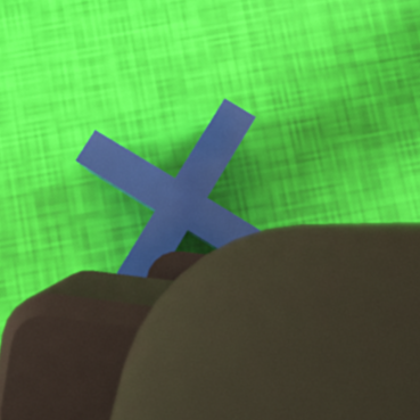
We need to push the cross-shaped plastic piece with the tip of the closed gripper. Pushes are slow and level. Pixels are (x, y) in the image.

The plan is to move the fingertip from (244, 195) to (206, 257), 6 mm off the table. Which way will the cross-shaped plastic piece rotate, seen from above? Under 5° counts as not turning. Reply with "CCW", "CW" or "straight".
CW
